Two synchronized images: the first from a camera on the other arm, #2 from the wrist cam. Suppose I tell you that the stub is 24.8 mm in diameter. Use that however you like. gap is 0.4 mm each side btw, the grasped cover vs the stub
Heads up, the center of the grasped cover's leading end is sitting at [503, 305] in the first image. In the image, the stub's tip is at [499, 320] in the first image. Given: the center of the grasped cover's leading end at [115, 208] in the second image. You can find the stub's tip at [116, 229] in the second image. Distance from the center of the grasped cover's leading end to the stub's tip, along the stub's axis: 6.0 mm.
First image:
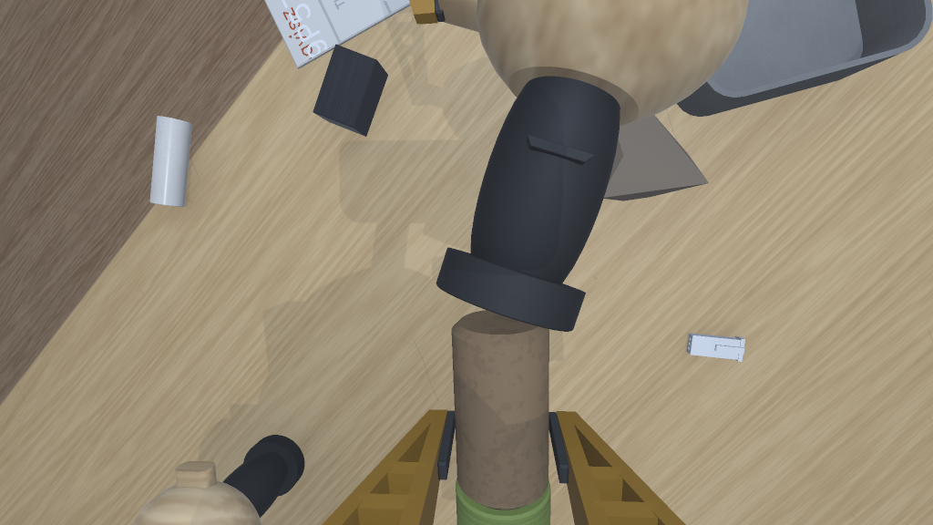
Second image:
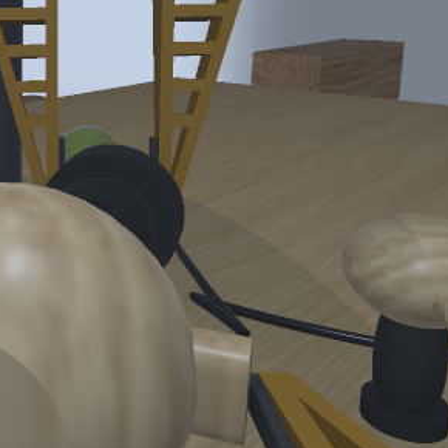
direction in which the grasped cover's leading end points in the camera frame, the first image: [-0.31, 0.95, 0.06]
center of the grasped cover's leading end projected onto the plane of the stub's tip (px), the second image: [113, 203]
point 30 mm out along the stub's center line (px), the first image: [497, 202]
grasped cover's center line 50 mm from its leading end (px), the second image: [51, 301]
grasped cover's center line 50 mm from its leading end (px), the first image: [571, 99]
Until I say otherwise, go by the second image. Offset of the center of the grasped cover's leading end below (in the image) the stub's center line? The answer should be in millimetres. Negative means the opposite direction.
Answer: -6.9
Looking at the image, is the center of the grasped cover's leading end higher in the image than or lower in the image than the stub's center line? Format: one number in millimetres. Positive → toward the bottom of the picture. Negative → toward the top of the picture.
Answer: -6.9
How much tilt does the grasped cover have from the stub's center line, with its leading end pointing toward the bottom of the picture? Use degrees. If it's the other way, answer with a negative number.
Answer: -8.3
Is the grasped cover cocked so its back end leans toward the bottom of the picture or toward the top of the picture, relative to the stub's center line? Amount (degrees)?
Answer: down, 8.3°
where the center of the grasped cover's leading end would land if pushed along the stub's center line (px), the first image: [503, 329]
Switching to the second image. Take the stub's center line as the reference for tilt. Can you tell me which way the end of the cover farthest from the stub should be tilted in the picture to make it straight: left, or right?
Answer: Right
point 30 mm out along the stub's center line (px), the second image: [130, 265]
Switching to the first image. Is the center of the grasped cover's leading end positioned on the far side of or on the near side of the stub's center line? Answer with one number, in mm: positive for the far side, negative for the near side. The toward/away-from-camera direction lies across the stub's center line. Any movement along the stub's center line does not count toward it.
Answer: -6.9
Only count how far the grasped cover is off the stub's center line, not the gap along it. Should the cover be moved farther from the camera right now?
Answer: Yes
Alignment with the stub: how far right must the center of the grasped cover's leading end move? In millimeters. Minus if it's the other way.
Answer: -0.9
